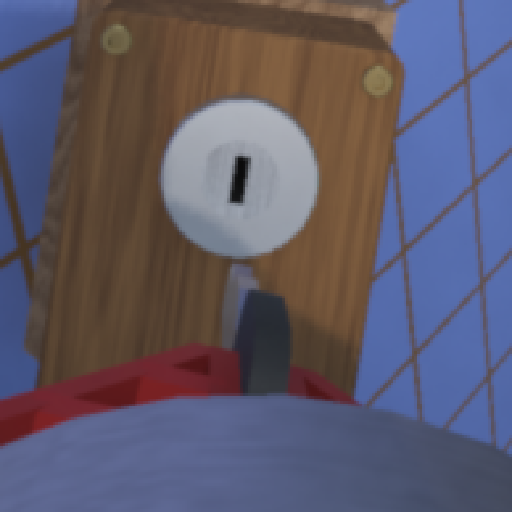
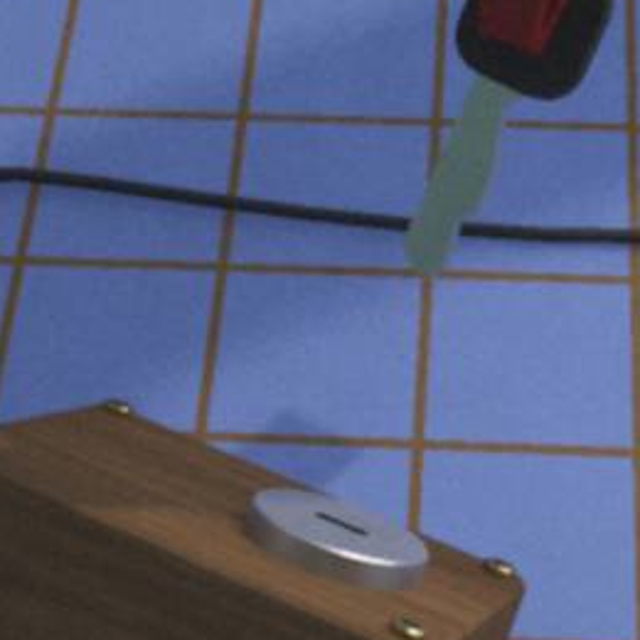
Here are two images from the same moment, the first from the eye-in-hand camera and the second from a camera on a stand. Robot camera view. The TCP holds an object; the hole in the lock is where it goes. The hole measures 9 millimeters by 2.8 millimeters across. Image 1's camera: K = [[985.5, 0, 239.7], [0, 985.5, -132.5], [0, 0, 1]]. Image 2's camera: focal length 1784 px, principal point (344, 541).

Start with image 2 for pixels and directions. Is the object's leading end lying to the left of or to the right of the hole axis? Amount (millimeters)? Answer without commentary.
0.6 mm left
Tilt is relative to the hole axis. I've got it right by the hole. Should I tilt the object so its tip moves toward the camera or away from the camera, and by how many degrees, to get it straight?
Tip toward the camera, 3°
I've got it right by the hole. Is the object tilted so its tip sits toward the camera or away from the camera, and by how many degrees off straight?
Tip away from the camera, 3°
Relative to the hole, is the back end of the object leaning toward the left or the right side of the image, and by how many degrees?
Toward the right side, 5 degrees
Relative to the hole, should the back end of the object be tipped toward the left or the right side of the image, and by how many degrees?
Toward the left side, 5 degrees
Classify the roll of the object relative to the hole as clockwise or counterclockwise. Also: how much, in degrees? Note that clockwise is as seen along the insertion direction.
5° clockwise
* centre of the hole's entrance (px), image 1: (239, 179)
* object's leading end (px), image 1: (237, 279)
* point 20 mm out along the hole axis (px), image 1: (238, 219)
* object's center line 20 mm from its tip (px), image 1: (241, 332)
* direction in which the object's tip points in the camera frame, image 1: [-0.03, 0.09, 1.00]
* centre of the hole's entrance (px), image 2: (341, 524)
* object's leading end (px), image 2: (422, 272)
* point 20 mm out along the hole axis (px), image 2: (380, 408)
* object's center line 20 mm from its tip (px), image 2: (475, 151)
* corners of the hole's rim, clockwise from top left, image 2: (313, 515), (320, 512), (369, 533), (363, 536)
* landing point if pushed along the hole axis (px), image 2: (338, 522)
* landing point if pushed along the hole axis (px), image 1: (239, 183)
